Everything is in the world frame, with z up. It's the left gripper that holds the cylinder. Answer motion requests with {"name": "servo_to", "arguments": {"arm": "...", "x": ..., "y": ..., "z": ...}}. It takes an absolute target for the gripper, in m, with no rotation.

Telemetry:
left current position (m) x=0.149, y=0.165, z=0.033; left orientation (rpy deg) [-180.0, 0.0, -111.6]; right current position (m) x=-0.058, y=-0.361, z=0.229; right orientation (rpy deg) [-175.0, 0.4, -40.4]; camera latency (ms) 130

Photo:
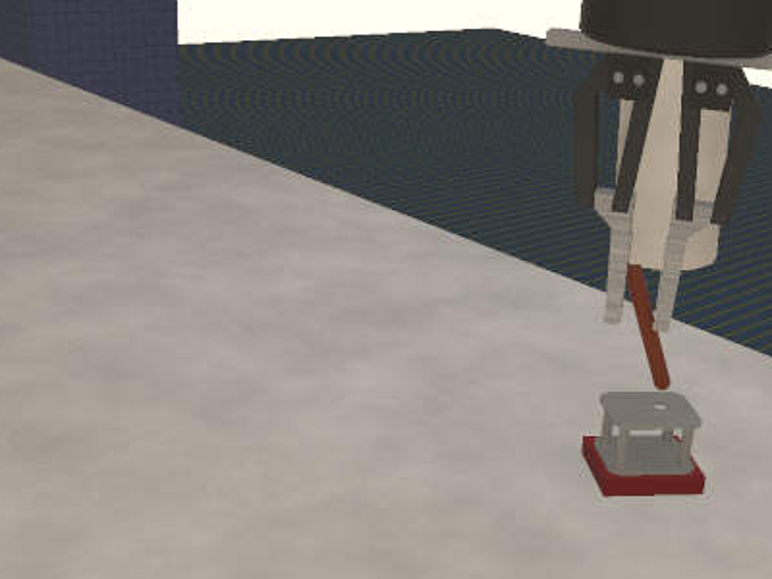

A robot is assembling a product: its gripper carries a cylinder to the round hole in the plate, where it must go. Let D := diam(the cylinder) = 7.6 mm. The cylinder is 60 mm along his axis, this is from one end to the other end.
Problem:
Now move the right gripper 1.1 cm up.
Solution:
{"name": "servo_to", "arguments": {"arm": "right", "x": -0.058, "y": -0.361, "z": 0.240}}
